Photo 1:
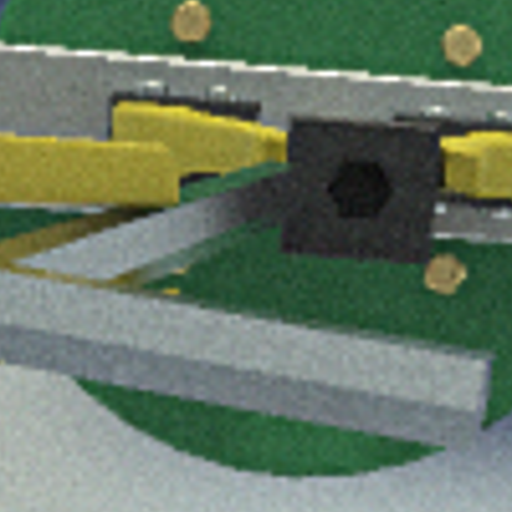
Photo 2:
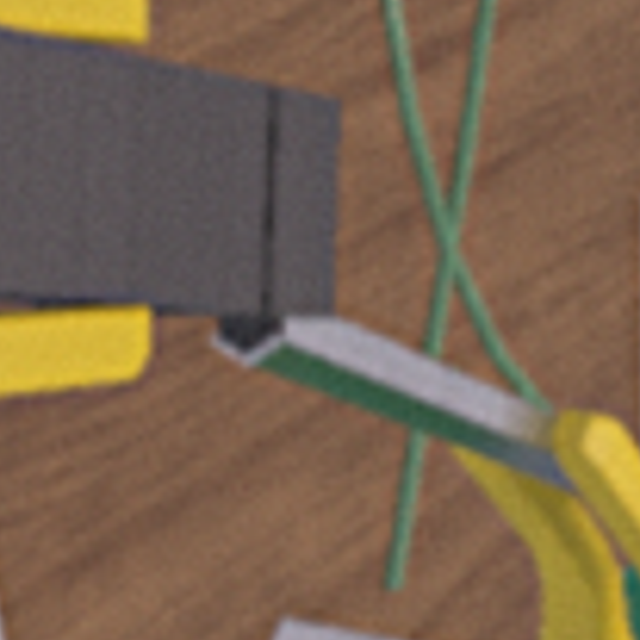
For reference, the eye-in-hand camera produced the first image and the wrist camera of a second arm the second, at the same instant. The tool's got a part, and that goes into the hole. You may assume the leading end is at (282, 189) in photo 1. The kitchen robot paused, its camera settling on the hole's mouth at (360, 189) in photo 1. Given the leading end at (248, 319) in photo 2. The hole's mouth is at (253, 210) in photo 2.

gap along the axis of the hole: 0.5 mm

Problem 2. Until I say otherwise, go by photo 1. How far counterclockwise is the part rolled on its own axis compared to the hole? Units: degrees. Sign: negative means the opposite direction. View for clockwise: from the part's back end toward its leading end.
-5

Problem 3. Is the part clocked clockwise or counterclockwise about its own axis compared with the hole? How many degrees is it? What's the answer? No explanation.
5 degrees clockwise

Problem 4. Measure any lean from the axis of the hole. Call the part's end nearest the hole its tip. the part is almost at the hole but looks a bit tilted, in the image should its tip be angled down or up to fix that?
its tip should be angled down.

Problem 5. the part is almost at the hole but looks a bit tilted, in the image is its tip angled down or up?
its tip is angled up.

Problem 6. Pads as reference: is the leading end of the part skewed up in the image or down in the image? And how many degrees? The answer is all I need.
6 degrees up

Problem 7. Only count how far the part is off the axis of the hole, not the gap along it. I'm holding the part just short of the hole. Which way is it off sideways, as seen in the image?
Left.

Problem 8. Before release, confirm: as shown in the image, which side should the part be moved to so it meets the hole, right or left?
Right
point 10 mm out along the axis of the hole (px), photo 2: (340, 222)

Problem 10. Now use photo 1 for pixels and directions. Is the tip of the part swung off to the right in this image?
Yes.

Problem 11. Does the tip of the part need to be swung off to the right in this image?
No.
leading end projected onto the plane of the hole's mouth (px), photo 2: (243, 319)
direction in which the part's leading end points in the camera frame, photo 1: [0.09, -0.09, 0.99]
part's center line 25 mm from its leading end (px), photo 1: (210, 215)
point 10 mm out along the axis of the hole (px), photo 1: (358, 192)
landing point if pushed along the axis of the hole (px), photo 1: (282, 189)
